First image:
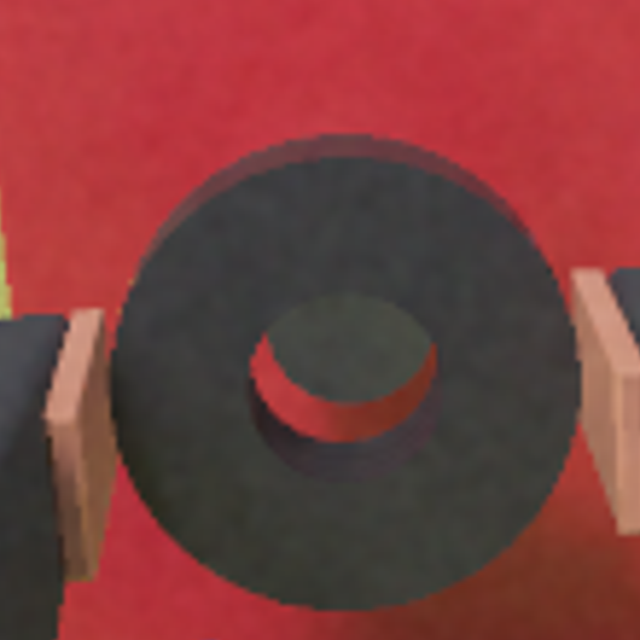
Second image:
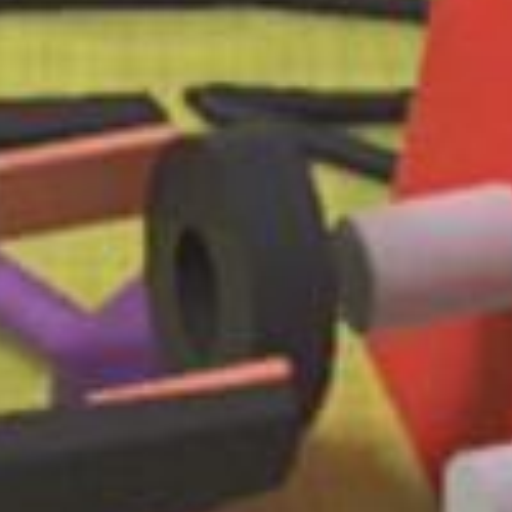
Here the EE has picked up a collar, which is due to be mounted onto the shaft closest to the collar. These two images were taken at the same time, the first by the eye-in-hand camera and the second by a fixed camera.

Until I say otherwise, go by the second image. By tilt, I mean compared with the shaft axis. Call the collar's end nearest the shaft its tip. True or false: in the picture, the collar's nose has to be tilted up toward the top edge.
True
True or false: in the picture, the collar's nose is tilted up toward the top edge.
False
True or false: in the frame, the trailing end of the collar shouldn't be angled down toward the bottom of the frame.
False
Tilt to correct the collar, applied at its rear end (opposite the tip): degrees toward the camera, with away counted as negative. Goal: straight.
-3°
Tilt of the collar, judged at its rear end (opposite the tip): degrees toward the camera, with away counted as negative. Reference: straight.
3°
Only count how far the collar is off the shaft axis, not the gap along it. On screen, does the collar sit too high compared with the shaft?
Yes
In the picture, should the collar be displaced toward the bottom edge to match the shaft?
Yes
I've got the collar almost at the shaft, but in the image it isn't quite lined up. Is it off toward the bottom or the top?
top
